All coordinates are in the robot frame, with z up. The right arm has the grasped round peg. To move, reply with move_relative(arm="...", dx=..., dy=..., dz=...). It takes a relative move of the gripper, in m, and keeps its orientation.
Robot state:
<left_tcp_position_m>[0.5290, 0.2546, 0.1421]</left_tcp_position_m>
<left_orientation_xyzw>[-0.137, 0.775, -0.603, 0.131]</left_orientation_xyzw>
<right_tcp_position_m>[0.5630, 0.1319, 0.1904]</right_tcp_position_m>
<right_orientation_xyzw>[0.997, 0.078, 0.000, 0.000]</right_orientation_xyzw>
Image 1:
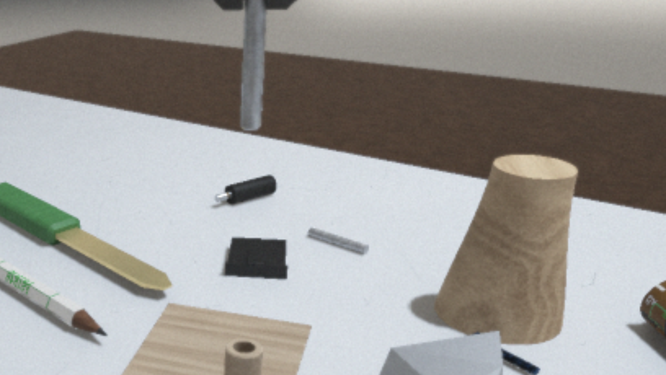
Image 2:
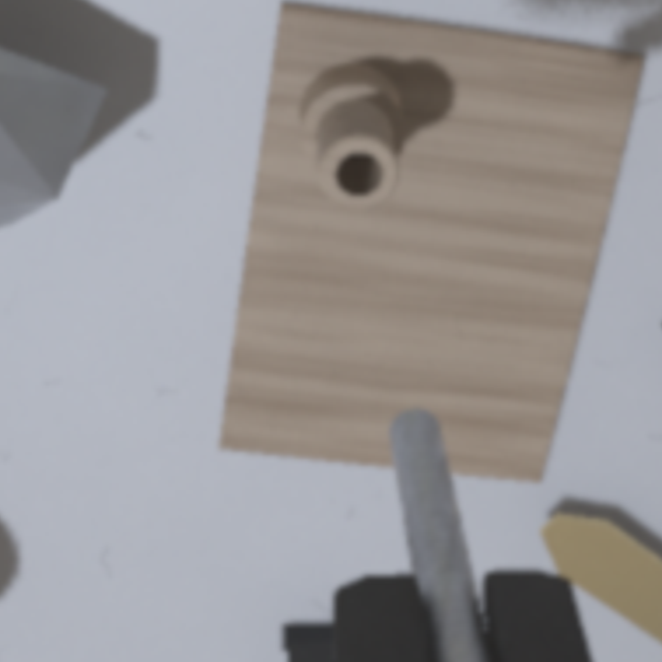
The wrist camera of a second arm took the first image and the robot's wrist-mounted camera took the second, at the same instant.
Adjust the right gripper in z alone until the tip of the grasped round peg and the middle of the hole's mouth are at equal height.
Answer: move_relative(arm="right", dx=0.0000, dy=0.0000, dz=-0.0614)
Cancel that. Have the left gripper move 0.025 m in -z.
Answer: move_relative(arm="left", dx=0.0000, dy=0.0000, dz=-0.0250)
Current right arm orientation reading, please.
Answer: [0.997, 0.078, 0.000, 0.000]
